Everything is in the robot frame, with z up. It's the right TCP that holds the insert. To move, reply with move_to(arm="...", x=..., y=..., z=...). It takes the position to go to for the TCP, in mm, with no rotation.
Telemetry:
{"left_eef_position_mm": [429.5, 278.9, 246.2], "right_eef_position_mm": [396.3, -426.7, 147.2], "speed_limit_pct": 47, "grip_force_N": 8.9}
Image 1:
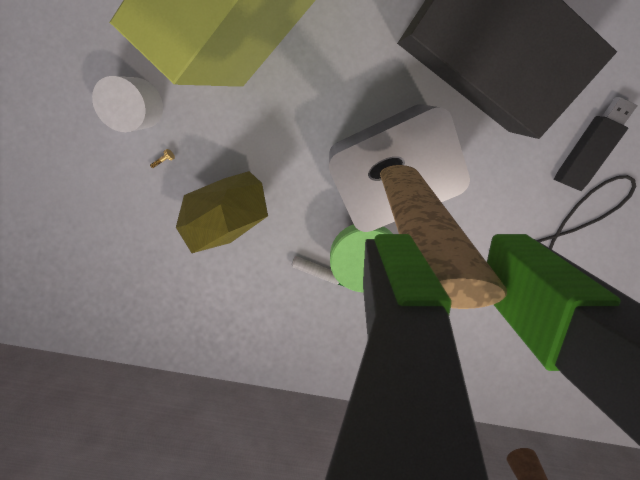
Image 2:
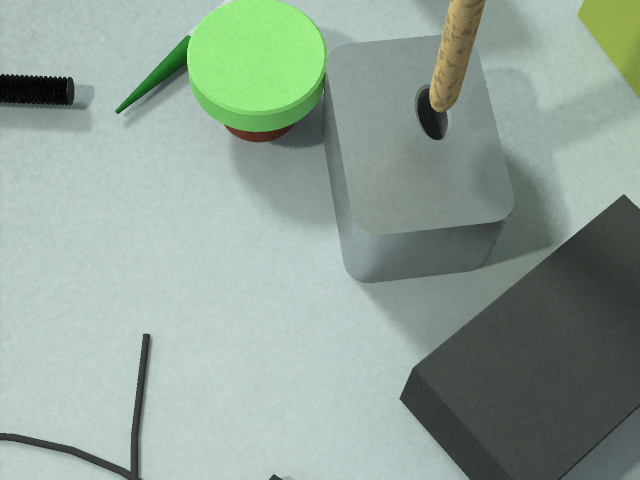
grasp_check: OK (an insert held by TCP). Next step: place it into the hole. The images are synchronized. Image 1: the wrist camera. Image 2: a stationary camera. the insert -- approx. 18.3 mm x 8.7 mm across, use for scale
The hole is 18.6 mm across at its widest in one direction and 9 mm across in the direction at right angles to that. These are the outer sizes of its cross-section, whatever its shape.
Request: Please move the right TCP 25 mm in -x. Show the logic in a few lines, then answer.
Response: Now at [396.3, -426.7, 147.2]
Move by [-25.0, 0.0, 0.0]
x: 396.3 - 25.0 = 371.3
y: -426.7 + 0.0 = -426.7
z: 147.2 + 0.0 = 147.2
Answer: move_to(arm="right", x=371.3, y=-426.7, z=147.2)
